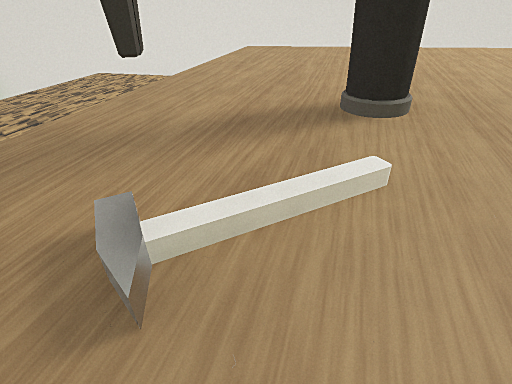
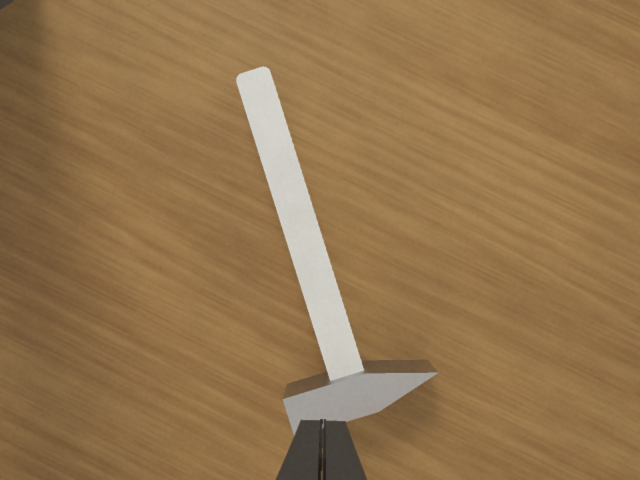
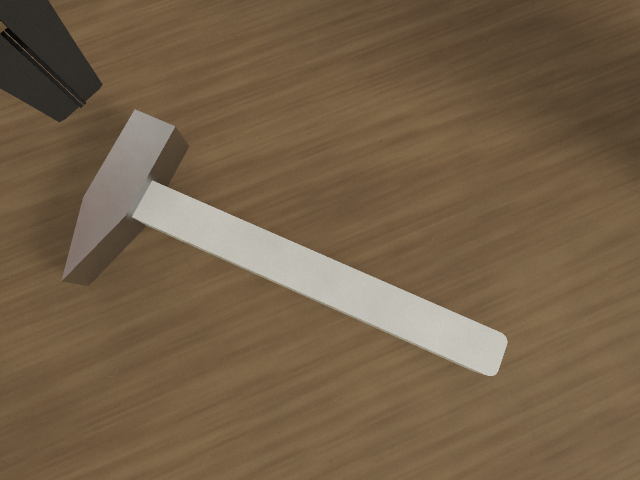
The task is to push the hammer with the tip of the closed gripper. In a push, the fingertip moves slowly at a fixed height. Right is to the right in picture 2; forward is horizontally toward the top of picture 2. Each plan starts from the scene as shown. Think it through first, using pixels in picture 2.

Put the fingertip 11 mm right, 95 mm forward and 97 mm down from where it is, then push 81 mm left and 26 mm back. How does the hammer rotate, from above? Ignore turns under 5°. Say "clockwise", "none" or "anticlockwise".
Center of mass: (341, 371)
Path: (342, 190) to (208, 232)
Looking along the push, its line passes 103 mm right of the center of mass.
Pushing on the right turns it counterclockwise.
Answer: anticlockwise

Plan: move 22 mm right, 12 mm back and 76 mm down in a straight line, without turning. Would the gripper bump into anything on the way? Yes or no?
Path of the gripper's tip: (322, 429) to (364, 381)
Height above the table: 107 mm to 32 mm
Nothing is in the way.
Answer: No

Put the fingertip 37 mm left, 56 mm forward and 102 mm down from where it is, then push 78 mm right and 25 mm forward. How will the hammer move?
Center of mass: (341, 371)
Path: (264, 254) to (391, 214)
Looking along the push, its line passes 80 mm left of the center of mass.
Pushing on the left turns it clockwise.
Answer: It slides, and turns clockwise by about 40° (seen from above).

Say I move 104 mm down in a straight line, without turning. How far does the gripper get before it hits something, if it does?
Path of the gripper's tip: (322, 429) to (324, 344)
Height above the table: 107 mm to 3 mm
After 91 mm, a finger hits the hammer at (325, 345).
Answer: About 91 mm

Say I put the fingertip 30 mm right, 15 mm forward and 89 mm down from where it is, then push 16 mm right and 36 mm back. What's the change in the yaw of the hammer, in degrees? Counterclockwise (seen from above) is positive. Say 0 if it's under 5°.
Center of mass: (341, 371)
Path: (376, 326) to (404, 388)
Looking along the push, its line passes 30 mm left of the center of mass.
Pushing on the left turns it clockwise.
Answer: -17
